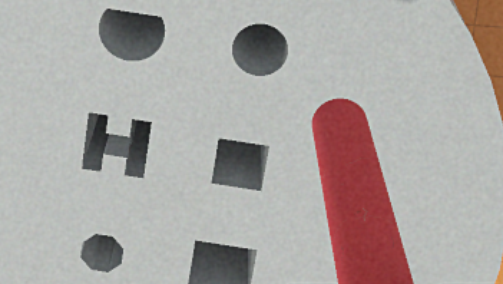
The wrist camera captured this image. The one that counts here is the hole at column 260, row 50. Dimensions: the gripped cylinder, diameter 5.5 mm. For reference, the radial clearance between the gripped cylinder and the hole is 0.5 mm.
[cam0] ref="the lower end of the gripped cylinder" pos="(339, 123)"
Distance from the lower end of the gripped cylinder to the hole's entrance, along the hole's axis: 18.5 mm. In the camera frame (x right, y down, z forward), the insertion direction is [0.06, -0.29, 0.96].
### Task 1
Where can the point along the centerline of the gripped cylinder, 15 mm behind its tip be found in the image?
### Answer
(356, 201)
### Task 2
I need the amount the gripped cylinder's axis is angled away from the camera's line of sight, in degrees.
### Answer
27
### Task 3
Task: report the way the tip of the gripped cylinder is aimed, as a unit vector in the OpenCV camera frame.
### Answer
[0.03, -0.28, 0.96]
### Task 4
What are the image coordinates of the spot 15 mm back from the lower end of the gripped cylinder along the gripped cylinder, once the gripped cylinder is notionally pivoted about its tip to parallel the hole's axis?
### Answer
(352, 202)
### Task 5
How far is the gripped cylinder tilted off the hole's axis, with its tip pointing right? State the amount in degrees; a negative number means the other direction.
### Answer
-1
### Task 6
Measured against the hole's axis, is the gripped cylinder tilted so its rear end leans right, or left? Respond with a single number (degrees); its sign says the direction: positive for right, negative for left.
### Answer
1
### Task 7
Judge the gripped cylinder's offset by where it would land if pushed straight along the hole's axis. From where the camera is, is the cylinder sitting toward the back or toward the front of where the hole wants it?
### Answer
back
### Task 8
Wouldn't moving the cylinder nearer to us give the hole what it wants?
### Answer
Yes
